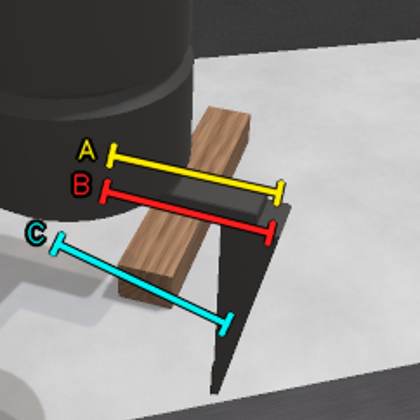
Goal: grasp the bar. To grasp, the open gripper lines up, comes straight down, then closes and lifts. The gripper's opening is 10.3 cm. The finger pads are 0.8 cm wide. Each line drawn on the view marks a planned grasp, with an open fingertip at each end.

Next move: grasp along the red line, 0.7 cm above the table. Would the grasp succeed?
Yes
